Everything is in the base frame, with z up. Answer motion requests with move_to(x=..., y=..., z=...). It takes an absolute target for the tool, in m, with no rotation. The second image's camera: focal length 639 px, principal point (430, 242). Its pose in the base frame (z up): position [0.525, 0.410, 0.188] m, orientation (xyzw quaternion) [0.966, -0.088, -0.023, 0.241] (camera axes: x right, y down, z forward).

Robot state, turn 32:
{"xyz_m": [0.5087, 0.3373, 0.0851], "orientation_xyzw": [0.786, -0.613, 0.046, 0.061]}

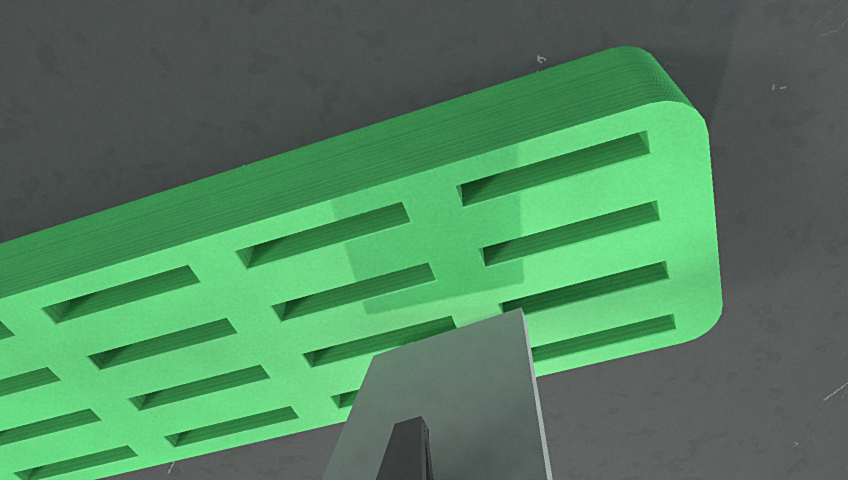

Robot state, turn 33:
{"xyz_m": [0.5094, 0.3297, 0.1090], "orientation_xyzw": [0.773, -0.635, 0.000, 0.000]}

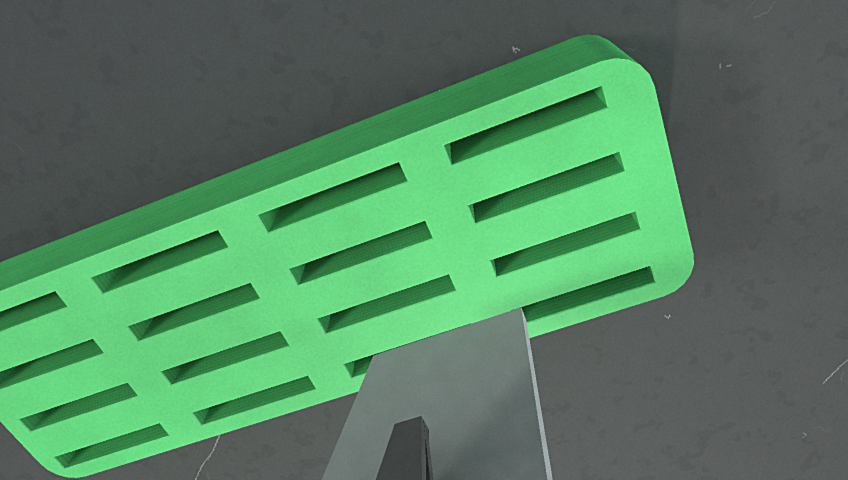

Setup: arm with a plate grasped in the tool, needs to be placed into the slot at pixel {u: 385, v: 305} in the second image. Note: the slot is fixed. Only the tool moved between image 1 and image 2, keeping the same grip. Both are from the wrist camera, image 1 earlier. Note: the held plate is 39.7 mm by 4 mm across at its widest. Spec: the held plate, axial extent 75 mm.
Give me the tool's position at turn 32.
[0.5087, 0.3373, 0.0851]
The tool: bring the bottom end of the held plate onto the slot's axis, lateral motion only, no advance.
move_to(x=0.4909, y=0.3264, z=0.1090)
